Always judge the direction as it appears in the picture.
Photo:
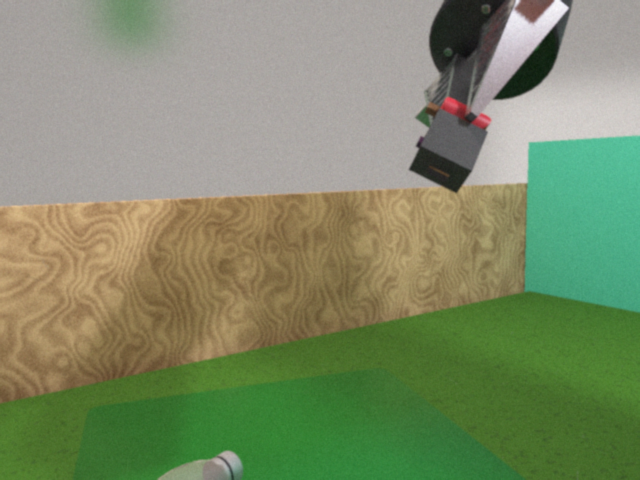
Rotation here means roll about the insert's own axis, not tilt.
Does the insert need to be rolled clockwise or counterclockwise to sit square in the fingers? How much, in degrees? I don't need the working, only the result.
Clockwise, 13°
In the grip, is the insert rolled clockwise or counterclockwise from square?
Counterclockwise
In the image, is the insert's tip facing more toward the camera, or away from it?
Toward
